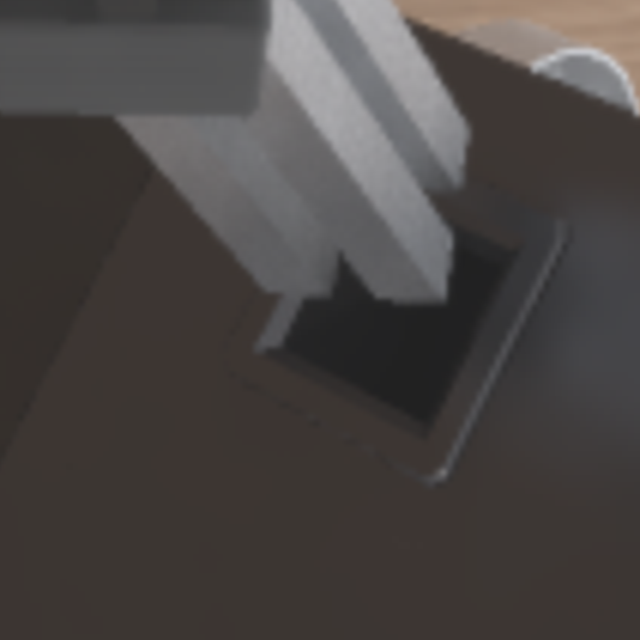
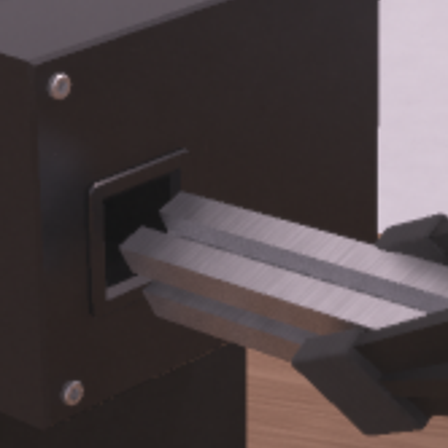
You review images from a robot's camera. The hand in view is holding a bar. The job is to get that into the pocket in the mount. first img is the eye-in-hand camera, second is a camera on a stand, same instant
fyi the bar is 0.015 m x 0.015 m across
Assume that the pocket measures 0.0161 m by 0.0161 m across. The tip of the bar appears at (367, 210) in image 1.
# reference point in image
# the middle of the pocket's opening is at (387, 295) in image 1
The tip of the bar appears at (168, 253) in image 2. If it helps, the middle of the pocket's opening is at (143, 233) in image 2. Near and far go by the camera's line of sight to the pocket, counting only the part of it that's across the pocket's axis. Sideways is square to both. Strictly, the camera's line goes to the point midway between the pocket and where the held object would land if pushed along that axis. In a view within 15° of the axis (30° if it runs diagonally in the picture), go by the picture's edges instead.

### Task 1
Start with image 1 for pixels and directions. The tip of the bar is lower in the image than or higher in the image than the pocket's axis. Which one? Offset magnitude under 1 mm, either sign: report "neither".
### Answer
Higher
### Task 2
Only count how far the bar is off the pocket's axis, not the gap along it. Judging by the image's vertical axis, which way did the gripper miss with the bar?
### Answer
Up
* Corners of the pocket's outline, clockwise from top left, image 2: (108, 203), (175, 176), (177, 262), (111, 291)
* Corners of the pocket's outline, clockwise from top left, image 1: (357, 176), (507, 246), (419, 421), (272, 343)
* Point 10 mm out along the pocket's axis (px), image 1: (335, 262)
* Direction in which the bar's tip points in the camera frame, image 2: [-0.62, -0.18, 0.77]
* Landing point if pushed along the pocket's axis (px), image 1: (422, 247)
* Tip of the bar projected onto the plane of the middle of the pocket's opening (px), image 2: (123, 237)
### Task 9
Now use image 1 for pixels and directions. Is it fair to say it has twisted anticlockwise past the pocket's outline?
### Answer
Yes
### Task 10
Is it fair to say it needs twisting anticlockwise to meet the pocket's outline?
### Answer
No
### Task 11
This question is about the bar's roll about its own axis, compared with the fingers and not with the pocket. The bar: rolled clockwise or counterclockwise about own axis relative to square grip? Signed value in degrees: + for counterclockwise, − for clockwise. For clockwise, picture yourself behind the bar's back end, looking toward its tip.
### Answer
-8
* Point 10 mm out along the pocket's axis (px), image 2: (186, 248)
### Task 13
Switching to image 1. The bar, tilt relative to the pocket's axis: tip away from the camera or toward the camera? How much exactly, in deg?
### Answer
Away, 6 degrees
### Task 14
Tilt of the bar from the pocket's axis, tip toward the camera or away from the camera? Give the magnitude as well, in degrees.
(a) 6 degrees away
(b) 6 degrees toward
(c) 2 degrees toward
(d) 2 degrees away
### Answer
a
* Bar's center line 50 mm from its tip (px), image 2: (370, 317)
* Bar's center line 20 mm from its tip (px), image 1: (295, 110)
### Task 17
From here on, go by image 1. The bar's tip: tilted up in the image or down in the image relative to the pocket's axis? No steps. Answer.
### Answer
Down
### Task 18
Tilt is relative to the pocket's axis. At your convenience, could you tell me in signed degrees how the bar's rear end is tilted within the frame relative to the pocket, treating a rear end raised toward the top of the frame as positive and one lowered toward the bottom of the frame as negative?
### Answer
+9°
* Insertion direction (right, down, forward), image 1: [0.50, 0.38, 0.78]
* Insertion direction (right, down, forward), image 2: [-0.73, -0.24, 0.64]
